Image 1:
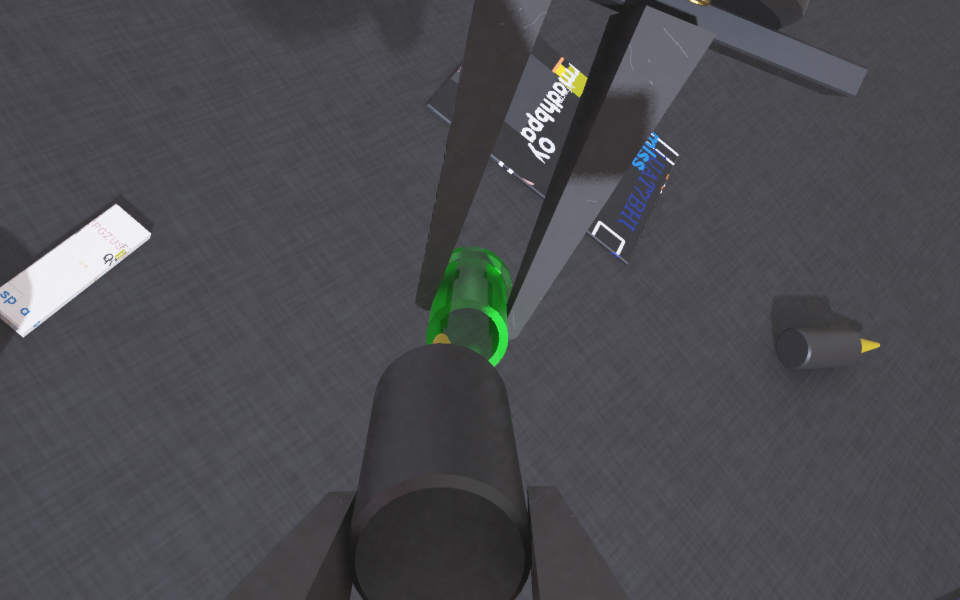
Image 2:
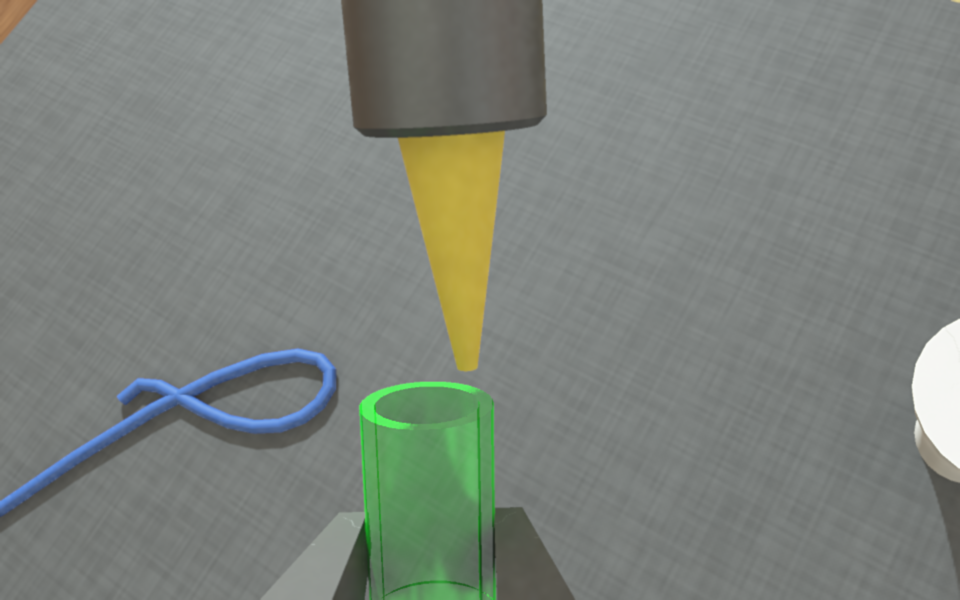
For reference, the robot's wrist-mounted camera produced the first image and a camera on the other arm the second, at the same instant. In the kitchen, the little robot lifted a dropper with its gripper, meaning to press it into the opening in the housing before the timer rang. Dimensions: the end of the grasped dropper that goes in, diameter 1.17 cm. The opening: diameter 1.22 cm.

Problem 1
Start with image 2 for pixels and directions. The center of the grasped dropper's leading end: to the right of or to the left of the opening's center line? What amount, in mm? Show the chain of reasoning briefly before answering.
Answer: Tip at [467, 367], opening at [426, 404]
Gap along the axis ≈ 4.2 mm
Pushed straight in, it lands at [468, 402]
Its miss has a component of 41.3 px to the right
Scale that way ≈ 8.65 px/mm
Offset = 41.3 / 8.65 = 4.8 mm
So: Right, 4.8 mm

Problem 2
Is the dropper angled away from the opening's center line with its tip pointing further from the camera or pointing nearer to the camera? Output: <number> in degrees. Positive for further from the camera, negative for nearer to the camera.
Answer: 1
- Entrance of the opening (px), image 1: [467, 338]
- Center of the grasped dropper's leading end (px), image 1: [441, 339]
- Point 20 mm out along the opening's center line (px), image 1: [464, 381]
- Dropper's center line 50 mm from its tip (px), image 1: [440, 481]
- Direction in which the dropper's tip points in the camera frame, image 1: [-0.04, -0.32, 0.95]
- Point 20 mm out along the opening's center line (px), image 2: [421, 232]
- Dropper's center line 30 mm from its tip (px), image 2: [448, 99]
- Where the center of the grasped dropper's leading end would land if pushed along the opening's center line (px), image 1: [442, 331]
